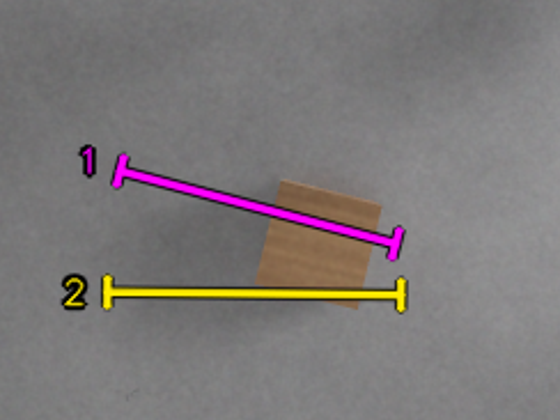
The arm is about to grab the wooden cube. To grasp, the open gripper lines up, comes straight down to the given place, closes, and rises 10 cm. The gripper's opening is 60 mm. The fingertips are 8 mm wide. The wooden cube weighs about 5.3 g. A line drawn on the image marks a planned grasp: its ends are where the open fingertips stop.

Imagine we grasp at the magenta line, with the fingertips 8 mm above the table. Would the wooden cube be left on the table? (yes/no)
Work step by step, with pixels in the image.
Open fingertips: (120, 170) and (395, 243)
Way in: clear.
The fingers overlap it by 12 mm from their tips.
Width at the pads: 19 mm
Once gripped, the pads press on it head-on.
Weight: about 5.3 g
Center of mass: (319, 240), 3 mm horizontally from the middle of where it's gripped
The pads can hold that.
Answer: no
